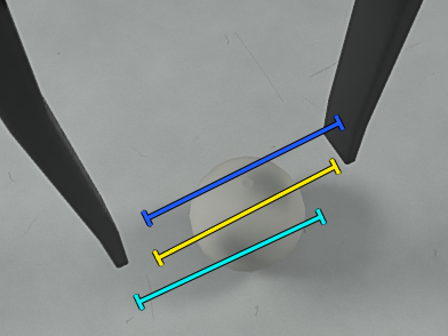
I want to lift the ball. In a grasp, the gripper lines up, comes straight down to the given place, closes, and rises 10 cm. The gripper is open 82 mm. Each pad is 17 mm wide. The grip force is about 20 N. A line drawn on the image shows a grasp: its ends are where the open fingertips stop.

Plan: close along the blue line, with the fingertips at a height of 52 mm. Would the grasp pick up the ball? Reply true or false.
false
